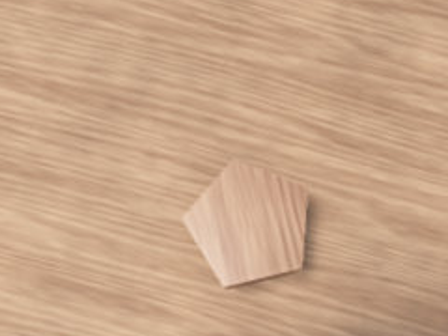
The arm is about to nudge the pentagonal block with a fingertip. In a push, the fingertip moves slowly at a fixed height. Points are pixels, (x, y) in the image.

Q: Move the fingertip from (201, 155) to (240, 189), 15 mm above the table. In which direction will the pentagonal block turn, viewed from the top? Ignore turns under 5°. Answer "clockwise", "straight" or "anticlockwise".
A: clockwise
